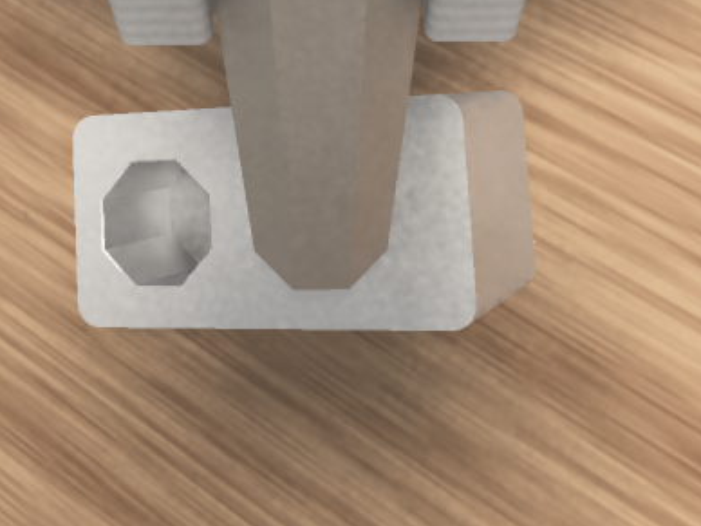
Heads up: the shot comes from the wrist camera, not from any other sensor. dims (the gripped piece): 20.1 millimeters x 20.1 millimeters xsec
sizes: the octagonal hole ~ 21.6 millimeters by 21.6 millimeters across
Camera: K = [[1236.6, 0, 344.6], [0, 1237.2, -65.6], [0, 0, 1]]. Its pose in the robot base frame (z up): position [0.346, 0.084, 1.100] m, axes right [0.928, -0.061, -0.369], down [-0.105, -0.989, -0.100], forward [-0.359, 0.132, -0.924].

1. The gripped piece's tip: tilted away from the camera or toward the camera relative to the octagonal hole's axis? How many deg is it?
away, 28 degrees
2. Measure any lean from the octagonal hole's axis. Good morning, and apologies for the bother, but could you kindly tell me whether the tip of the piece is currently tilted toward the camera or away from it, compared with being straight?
Away
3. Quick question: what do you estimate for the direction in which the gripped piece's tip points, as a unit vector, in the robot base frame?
[-0.37, -0.40, -0.83]
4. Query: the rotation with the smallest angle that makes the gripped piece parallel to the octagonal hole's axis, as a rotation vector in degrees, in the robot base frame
[25, -23, 0]
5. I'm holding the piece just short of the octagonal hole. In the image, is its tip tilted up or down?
Down
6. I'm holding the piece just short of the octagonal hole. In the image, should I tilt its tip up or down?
Up
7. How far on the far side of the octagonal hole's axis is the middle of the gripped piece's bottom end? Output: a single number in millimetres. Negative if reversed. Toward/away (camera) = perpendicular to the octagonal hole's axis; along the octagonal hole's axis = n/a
-38
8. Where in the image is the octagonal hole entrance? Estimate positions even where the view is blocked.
[154, 223]
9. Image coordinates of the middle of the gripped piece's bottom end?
[320, 226]
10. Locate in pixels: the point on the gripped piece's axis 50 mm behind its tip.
[319, 91]
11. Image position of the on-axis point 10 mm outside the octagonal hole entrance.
[124, 230]
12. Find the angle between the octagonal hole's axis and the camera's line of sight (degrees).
31 degrees
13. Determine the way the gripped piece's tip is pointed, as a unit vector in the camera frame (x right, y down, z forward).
[-0.01, 0.52, 0.85]
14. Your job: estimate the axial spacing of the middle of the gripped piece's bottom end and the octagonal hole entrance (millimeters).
16 mm
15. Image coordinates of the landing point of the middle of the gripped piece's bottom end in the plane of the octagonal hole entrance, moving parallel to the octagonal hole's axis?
[358, 215]
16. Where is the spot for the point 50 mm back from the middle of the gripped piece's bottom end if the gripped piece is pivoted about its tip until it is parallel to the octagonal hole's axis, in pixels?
[155, 276]
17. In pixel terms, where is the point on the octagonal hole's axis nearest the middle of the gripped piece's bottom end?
[105, 234]
